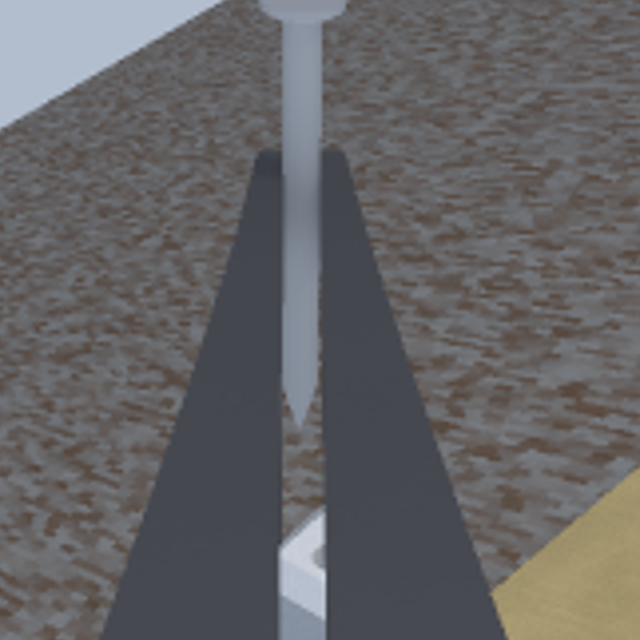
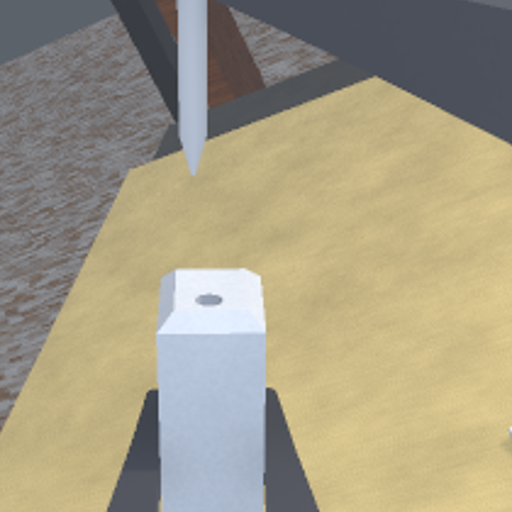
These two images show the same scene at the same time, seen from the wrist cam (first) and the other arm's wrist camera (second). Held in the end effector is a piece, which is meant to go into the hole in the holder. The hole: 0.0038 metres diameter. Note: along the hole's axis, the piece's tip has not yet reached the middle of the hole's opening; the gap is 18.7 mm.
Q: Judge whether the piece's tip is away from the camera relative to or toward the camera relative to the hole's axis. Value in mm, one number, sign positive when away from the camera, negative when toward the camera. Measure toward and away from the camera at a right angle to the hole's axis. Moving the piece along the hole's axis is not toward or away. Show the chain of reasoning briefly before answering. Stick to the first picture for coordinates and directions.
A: The first picture: tip at (299, 425), hole at (329, 557)
The second picture: tip at (193, 175), hole at (208, 300)
Let g be the gap along the axis, d the offset away from the first picture's camera, and s the offset to the right in the first picture
s ≈ -3.1 mm
In the first picture it looks 12.8 mm out along the axis: 0.72 g + 0.69 d + 0.01 s = 12.8
In the second picture it looks -1.8 mm across the axis (right is positive): -0.61 d + 0.79 s = -1.8
Solving: g = 18.8 mm, d = -1.1 mm
Answer: -1.1
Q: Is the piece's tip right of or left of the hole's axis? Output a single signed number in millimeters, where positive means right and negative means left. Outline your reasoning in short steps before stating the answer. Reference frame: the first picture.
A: Tip at (299, 425), hole at (329, 557)
Gap along the axis ≈ 18.7 mm
Pushed straight in, it lands at (300, 564)
Its miss has a component of 29.5 px left
Scale that way ≈ 9.54 px/mm
Offset = 29.5 / 9.54 = 3.1 mm
Answer: -3.1
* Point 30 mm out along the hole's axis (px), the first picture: (330, 328)
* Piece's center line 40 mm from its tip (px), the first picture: (302, 74)
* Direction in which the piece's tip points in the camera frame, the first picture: [0.00, 0.86, 0.51]
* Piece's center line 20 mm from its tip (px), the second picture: (192, 12)
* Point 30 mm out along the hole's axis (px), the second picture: (207, 80)
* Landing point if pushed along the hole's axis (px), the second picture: (195, 308)
